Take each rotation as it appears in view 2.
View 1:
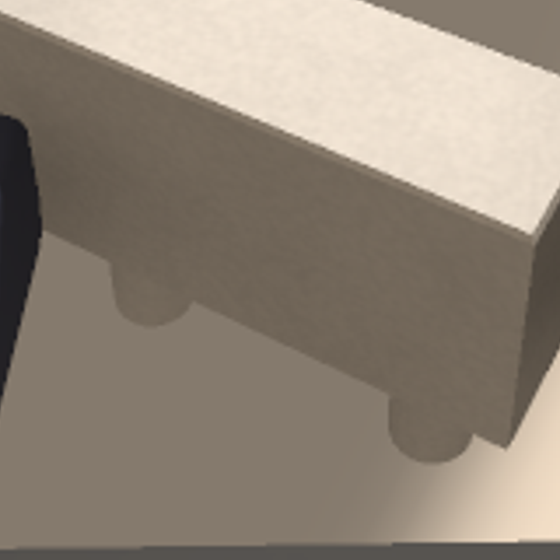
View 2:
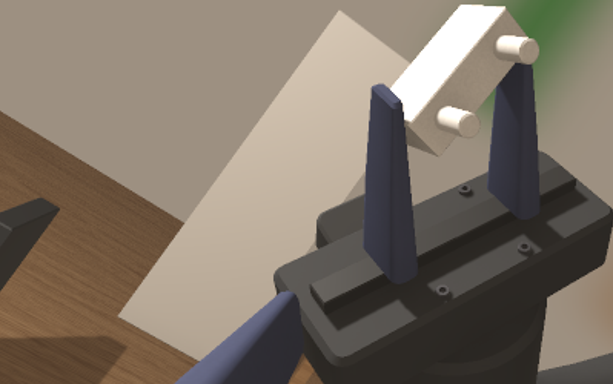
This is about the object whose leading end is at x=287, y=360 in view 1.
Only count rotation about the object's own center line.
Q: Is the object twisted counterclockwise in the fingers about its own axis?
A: Yes
